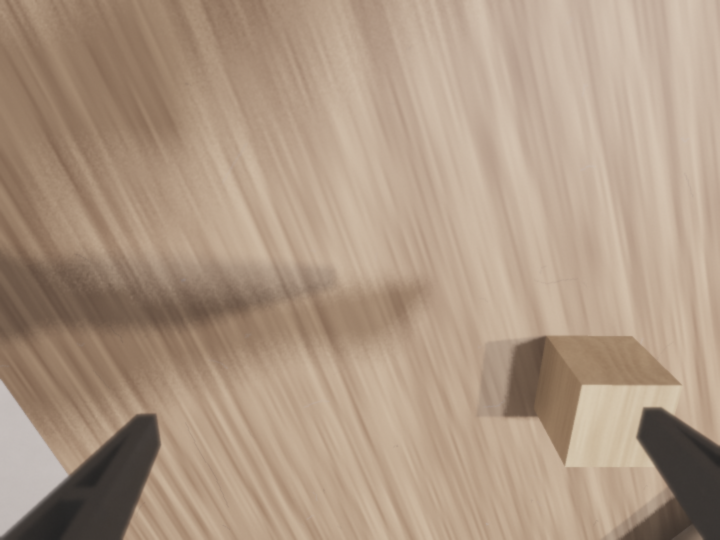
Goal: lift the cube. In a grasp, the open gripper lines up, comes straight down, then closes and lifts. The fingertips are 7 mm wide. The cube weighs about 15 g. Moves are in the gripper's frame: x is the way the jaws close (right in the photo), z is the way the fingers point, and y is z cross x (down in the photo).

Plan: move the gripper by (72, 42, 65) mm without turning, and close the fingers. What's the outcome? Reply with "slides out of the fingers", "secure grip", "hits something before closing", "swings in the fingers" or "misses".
secure grip
